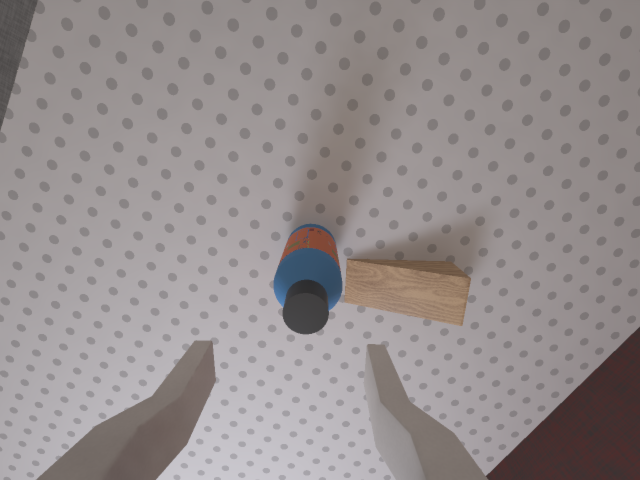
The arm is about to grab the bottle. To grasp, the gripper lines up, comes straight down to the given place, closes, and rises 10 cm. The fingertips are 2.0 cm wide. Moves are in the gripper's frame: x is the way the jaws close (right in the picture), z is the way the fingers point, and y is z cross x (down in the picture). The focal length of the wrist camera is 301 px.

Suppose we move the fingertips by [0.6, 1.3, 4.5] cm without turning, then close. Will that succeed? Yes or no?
No

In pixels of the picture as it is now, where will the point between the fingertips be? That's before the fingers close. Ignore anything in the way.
[307, 328]

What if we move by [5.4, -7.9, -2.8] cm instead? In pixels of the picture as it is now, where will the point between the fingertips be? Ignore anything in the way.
[494, 178]

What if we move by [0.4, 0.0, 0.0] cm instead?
[299, 363]
